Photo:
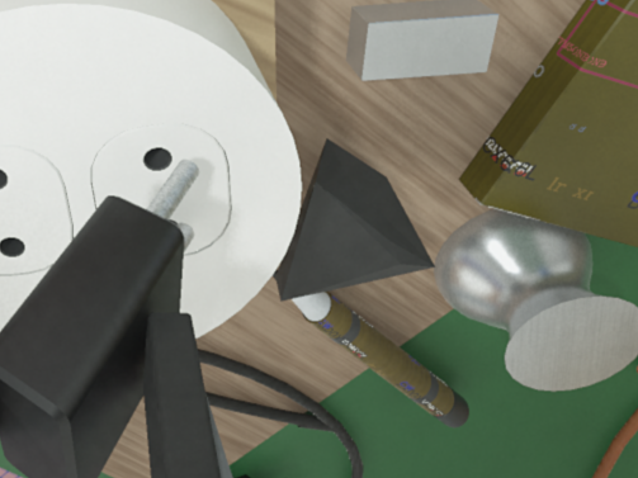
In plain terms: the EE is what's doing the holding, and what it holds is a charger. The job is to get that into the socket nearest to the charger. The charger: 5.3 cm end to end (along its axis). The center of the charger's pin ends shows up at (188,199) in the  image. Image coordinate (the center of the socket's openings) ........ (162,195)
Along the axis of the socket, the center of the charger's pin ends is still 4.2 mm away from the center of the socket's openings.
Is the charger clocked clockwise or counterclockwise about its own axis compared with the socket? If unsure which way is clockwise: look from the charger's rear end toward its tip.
Clockwise

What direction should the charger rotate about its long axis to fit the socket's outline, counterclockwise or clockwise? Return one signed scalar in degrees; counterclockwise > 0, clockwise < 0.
8.5

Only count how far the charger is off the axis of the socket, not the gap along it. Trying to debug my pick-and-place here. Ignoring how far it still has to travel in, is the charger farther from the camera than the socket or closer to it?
Closer

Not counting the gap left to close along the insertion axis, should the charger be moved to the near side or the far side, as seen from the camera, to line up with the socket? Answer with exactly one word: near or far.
far

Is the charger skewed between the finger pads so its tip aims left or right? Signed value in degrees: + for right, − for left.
33.6

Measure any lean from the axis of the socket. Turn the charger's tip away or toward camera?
away

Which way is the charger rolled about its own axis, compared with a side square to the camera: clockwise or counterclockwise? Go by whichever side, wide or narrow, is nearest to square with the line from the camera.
Counterclockwise
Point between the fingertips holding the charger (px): (72,352)
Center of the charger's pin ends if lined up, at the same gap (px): (164,209)
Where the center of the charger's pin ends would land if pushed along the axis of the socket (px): (185,185)
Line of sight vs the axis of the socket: 40.6°

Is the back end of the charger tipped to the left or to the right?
left
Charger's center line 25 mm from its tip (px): (125,294)
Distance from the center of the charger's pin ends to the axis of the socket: 5 mm
